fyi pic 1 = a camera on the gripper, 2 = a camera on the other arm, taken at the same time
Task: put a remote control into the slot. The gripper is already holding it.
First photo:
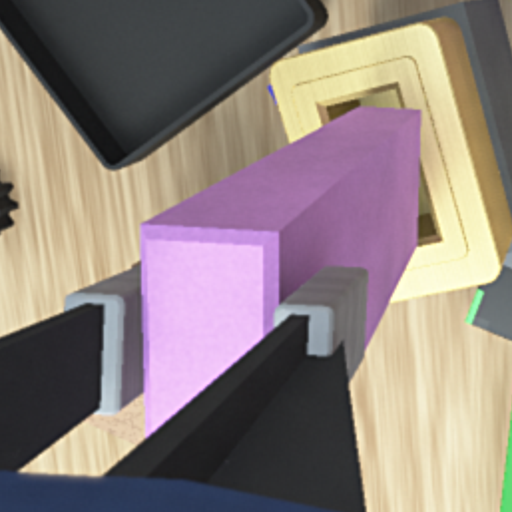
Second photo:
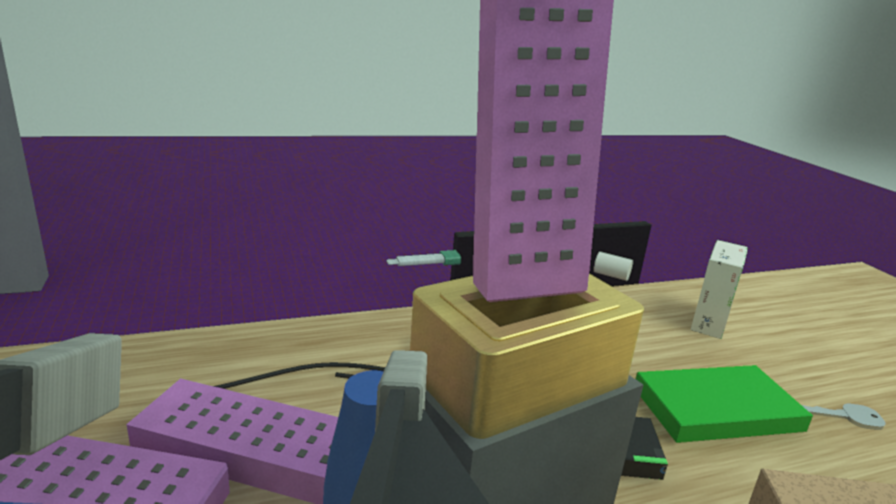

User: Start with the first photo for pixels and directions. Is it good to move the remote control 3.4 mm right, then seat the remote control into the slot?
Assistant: Not yet. That move goes the wrong way. Tilt the remote control's back end 5 degrees left and 2 degrees toward the bottom of the picture, pivoting on its tip. Twist it 17 degrees counterclockwise, as seen from its back end. Shift the remote control 3.4 mm left. Then guide it straight in.
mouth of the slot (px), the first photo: [380, 172]
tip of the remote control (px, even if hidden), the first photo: [389, 176]
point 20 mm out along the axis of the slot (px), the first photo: [359, 190]
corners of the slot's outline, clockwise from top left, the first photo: [323, 107], [393, 89], [435, 236], [367, 251]
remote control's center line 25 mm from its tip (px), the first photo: [372, 196]
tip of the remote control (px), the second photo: [529, 290]
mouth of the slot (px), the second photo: [530, 297]
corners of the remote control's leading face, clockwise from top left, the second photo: [477, 287], [565, 279], [581, 292], [489, 302]
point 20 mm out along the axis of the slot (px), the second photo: [537, 251]
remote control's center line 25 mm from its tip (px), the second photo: [532, 229]
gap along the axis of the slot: 1.7 mm
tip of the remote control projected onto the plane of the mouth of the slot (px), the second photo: [528, 293]
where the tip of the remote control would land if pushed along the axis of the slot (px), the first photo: [391, 175]

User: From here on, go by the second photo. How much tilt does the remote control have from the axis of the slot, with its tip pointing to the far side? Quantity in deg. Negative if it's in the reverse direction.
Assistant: -3

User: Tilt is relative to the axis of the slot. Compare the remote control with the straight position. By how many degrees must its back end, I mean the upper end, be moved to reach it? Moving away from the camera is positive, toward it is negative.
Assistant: -3°
